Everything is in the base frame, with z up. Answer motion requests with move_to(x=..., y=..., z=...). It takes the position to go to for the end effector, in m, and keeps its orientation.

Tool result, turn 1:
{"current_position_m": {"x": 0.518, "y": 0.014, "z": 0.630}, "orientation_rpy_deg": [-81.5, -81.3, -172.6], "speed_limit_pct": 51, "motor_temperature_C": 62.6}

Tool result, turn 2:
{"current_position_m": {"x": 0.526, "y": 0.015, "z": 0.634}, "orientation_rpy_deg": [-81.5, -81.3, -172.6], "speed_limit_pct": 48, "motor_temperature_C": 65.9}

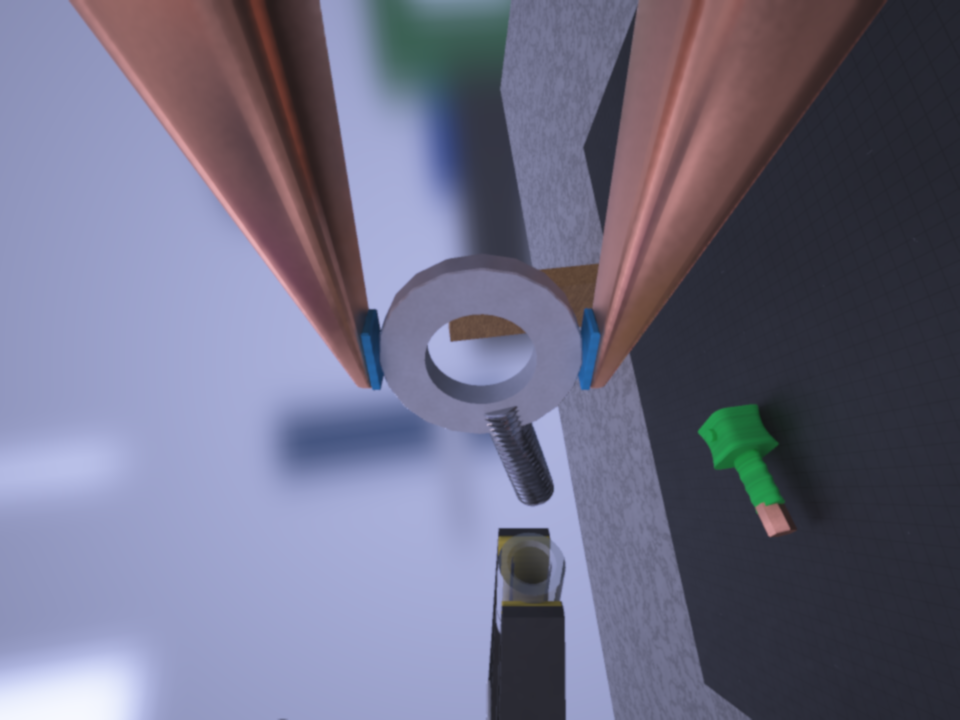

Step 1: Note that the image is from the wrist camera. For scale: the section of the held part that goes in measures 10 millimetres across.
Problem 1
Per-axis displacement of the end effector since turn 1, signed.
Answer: {"x": 0.008, "y": 0.001, "z": 0.004}

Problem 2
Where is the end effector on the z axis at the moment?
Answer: 0.634 m
